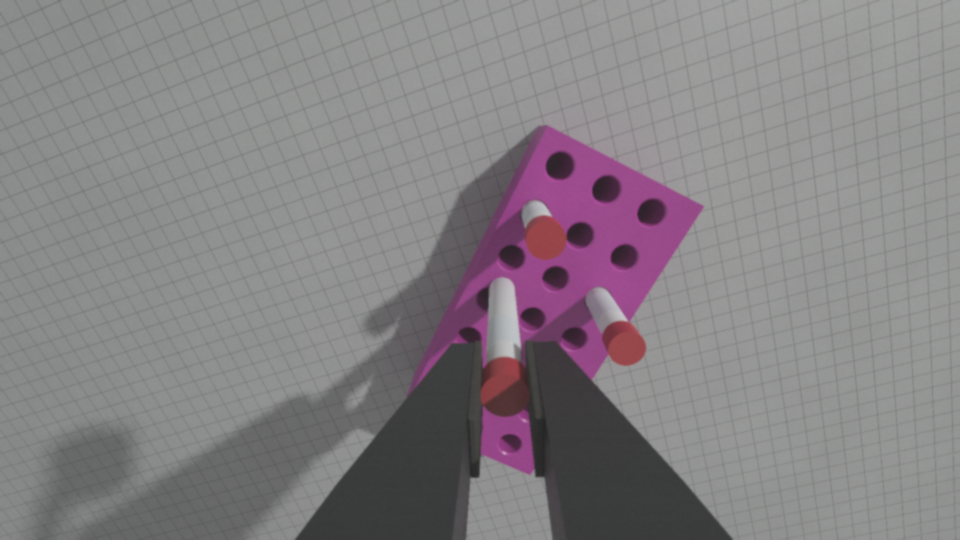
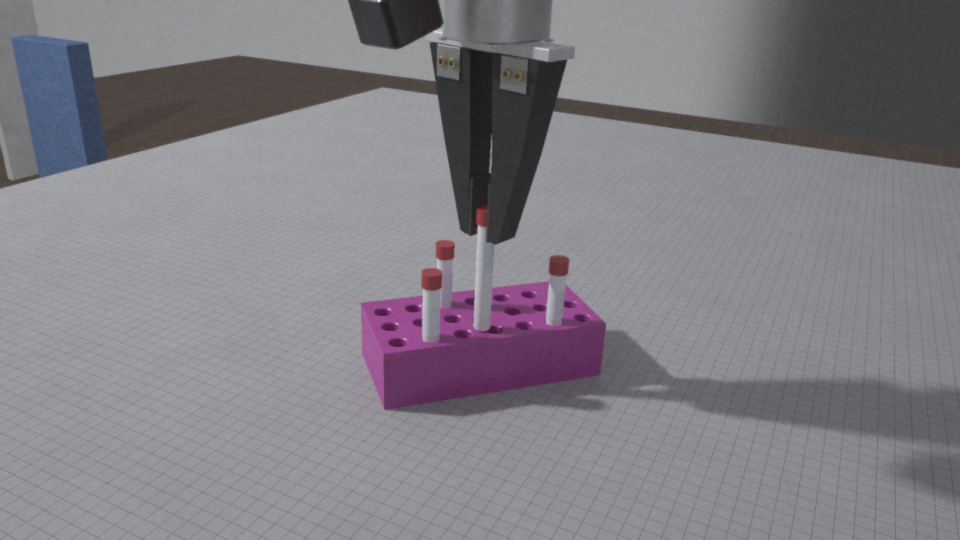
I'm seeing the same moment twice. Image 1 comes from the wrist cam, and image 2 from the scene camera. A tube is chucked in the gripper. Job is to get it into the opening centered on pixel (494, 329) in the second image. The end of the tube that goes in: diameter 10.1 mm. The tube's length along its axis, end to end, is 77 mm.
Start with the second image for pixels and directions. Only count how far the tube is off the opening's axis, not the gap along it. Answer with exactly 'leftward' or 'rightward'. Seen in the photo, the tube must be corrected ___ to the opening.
rightward

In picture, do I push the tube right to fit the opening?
Yes
